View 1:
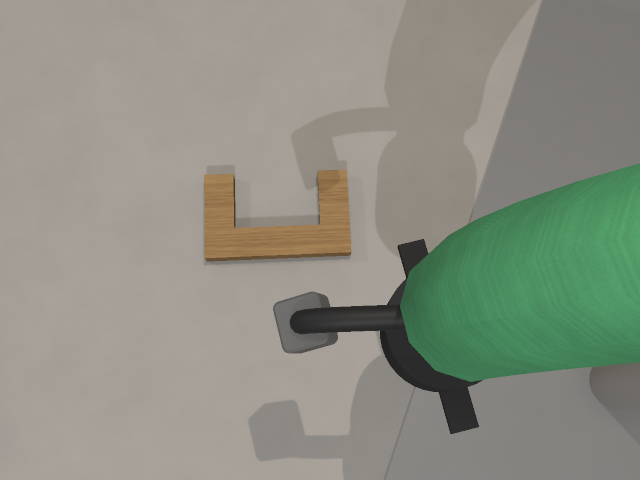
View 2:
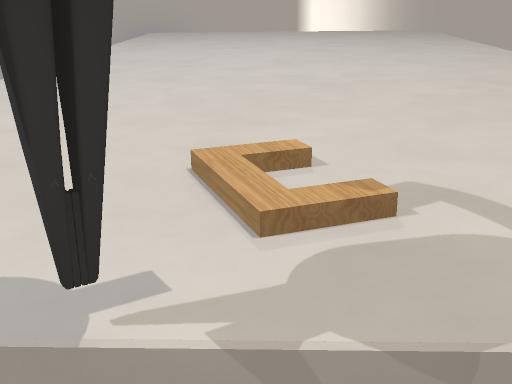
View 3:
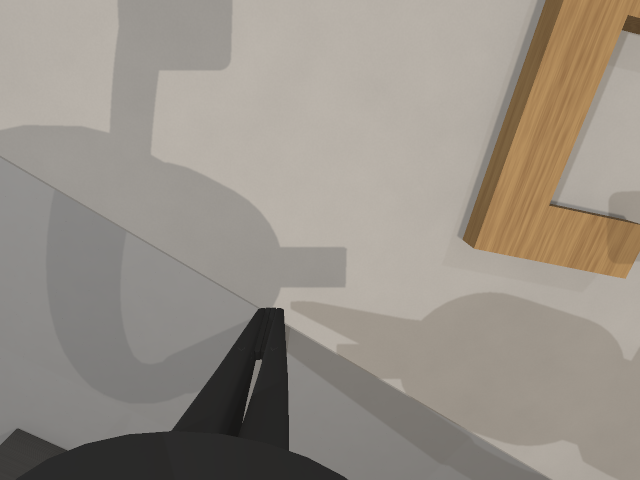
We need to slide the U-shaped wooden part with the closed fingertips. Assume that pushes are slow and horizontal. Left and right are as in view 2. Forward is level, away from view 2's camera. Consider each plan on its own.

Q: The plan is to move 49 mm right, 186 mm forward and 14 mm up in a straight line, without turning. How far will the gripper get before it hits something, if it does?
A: All the way

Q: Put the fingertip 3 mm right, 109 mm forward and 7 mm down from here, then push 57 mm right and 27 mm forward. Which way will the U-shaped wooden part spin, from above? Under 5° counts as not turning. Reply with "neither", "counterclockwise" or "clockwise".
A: neither

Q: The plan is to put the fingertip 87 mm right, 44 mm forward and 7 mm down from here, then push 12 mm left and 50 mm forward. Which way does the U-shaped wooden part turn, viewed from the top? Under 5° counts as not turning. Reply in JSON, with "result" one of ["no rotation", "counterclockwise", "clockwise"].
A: {"result": "no rotation"}
